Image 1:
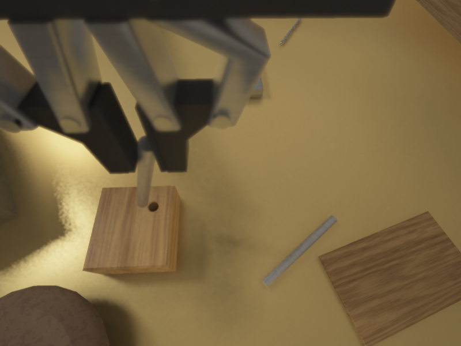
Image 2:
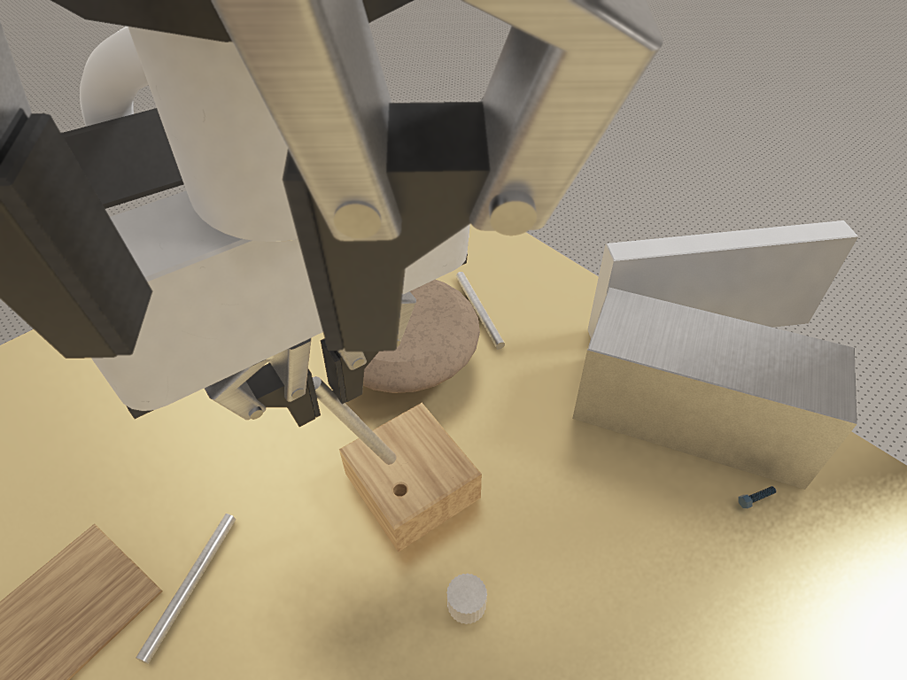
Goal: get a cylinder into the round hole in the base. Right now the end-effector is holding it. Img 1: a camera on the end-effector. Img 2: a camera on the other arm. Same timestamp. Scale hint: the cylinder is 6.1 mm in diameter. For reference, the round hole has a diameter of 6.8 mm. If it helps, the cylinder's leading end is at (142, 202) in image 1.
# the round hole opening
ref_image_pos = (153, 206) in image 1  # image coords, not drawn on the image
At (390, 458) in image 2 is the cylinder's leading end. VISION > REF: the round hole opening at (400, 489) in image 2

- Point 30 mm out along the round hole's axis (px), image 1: (138, 188)
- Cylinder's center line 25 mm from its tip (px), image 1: (143, 188)
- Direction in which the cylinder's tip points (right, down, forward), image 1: [-0.34, 0.40, 0.85]
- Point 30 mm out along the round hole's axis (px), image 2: (395, 455)
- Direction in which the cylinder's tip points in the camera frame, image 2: [0.32, 0.54, 0.78]
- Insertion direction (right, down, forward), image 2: [0.01, 0.68, 0.74]
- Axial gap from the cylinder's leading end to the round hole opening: 21.1 mm
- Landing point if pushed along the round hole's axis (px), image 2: (394, 481)
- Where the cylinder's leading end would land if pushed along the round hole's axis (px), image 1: (152, 213)
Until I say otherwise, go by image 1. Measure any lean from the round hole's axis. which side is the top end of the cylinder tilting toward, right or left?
right
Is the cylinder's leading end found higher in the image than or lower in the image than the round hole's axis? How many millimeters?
5.1 mm lower
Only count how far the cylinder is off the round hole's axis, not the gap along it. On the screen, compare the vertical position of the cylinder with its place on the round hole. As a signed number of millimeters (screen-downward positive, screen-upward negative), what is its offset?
+5.1 mm
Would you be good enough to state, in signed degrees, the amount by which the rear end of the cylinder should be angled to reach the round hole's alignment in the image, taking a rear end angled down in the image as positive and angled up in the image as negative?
-3.6°
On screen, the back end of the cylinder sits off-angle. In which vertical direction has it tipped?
Down
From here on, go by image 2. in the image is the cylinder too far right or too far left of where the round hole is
too far left
